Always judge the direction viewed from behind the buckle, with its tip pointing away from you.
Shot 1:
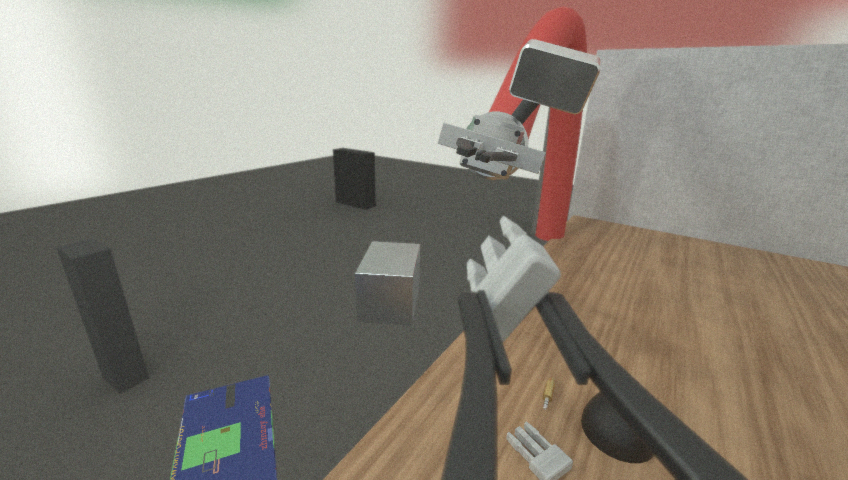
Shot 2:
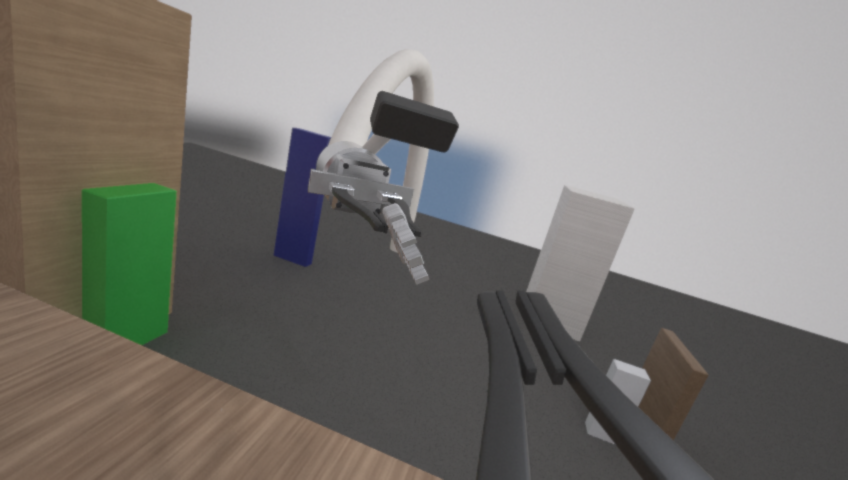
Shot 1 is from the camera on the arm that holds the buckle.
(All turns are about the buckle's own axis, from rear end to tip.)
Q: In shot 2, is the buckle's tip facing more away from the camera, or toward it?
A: toward

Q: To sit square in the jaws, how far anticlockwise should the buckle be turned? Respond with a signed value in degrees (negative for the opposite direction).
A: 31.9

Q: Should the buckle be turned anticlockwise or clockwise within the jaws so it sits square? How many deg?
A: anticlockwise, 31.9 degrees
